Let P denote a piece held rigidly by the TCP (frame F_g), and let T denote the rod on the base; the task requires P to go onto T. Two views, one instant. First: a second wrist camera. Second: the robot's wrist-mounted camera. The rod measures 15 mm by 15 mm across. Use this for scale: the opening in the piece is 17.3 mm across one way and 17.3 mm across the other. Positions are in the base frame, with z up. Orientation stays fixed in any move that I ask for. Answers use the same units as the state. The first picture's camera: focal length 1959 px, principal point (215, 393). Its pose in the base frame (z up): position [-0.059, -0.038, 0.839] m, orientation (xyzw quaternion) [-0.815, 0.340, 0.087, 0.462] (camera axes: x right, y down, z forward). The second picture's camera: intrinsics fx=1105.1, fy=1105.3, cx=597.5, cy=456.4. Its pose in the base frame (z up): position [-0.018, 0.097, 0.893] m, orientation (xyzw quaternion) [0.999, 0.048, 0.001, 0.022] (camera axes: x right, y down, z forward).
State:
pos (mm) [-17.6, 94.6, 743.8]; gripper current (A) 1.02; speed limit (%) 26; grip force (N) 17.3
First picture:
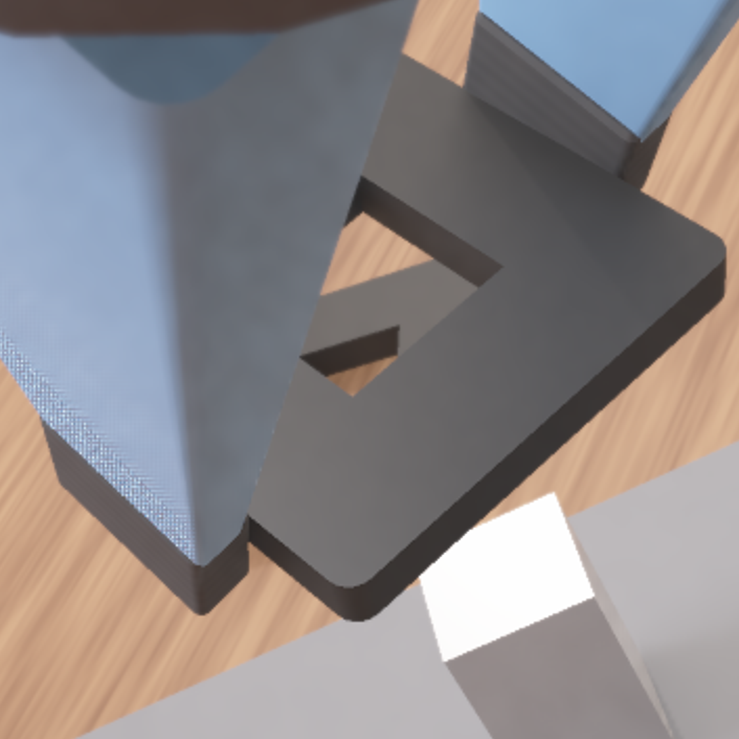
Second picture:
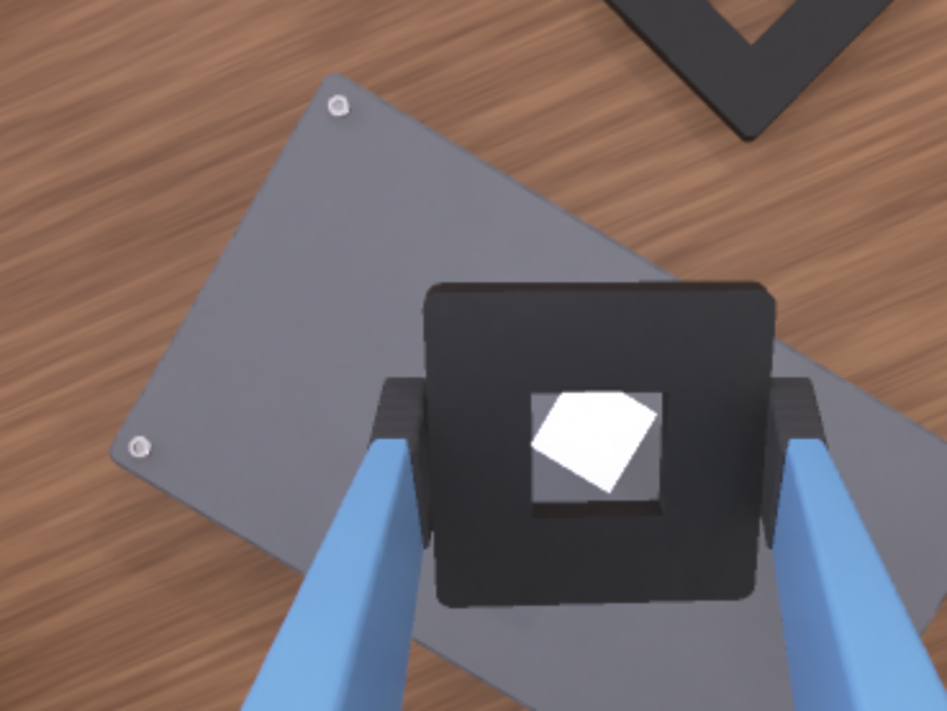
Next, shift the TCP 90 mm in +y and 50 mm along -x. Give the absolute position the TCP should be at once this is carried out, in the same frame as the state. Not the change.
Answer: [-67.6, 184.6, 743.8]

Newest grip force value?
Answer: 17.3 N
